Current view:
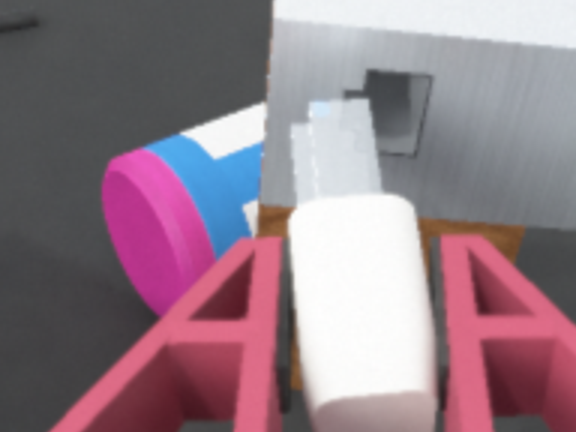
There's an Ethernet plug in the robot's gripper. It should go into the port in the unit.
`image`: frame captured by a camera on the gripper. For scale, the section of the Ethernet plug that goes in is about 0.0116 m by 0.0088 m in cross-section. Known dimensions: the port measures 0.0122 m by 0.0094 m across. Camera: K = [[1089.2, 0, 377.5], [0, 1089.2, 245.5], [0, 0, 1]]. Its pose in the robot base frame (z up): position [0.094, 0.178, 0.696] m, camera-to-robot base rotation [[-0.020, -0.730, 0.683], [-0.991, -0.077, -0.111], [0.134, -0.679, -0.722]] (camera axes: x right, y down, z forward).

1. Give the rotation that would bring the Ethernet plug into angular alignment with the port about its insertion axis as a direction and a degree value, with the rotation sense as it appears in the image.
clockwise 8 deg

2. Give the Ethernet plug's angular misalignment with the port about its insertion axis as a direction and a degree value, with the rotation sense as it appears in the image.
anticlockwise 8 deg

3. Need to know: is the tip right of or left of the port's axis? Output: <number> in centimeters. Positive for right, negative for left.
-0.6

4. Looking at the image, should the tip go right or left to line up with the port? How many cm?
0.6 cm right

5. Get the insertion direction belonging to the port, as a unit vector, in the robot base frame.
[1.00, 0.00, 0.00]

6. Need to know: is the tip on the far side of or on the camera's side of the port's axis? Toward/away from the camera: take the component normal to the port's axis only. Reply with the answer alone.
camera's side

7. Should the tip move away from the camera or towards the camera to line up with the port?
away

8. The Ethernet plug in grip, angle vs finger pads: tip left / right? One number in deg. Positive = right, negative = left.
-5

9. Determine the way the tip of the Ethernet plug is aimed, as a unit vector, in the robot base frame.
[0.99, 0.10, 0.08]

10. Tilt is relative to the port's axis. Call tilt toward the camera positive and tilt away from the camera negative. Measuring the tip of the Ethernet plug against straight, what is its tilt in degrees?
+6°

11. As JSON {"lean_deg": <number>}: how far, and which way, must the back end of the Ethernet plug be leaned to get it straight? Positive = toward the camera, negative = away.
{"lean_deg": 6}

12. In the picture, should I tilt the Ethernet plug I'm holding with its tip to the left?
No

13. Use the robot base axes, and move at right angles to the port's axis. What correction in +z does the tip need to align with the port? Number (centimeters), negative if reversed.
-0.1

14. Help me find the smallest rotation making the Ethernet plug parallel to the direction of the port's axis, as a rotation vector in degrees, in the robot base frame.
[0, 5, -6]

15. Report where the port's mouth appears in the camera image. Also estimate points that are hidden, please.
[392, 114]

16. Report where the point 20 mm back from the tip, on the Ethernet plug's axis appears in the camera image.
[356, 274]

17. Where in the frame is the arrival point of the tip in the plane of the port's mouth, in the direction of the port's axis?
[339, 103]

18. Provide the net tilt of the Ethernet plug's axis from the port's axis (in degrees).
8
